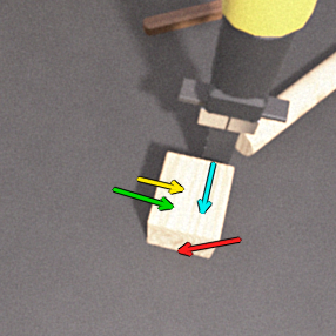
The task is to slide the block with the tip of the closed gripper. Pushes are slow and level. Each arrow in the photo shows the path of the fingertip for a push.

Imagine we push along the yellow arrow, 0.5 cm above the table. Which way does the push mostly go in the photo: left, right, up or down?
right

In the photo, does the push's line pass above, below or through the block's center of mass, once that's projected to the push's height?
Above it

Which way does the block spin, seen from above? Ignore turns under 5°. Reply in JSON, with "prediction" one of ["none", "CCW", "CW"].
{"prediction": "CW"}
